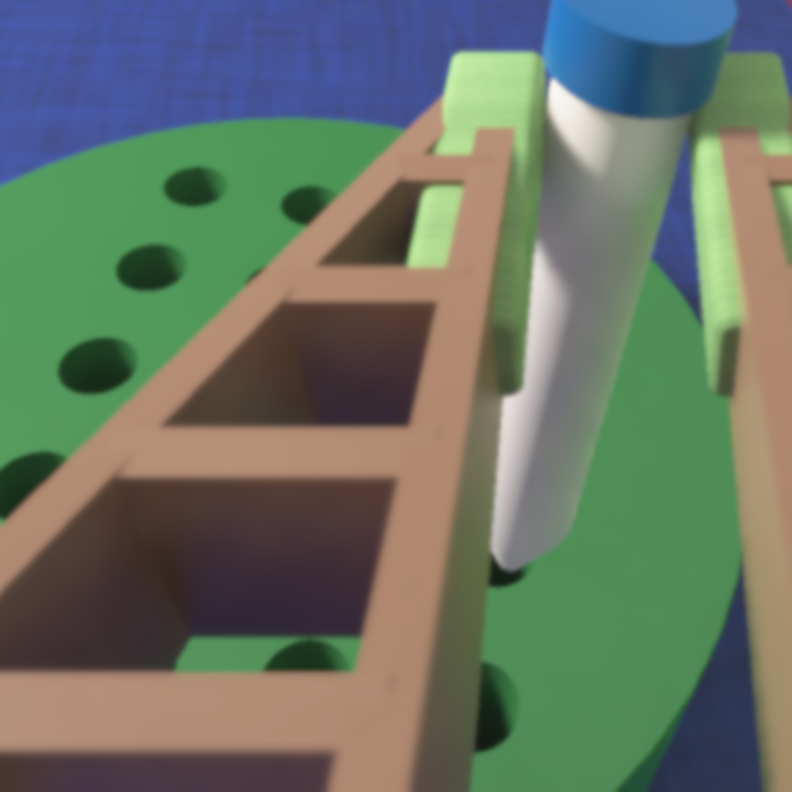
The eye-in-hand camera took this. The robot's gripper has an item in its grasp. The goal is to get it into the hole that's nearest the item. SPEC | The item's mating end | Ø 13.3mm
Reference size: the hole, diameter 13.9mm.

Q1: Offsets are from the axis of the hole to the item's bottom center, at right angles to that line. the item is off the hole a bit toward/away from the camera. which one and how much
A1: away, 0.8 mm
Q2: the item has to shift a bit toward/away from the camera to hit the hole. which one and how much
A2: toward, 0.8 mm
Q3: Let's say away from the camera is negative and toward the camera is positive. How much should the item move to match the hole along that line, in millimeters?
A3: +0.8 mm
